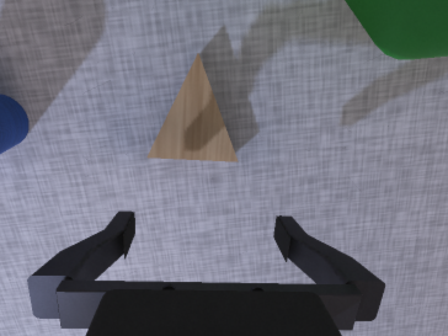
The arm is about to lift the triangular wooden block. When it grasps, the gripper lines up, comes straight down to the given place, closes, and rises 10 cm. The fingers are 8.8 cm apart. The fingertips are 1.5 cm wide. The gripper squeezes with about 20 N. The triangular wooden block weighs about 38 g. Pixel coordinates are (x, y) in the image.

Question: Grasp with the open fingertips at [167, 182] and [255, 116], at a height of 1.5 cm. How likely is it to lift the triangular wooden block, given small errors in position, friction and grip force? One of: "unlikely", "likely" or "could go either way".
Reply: could go either way
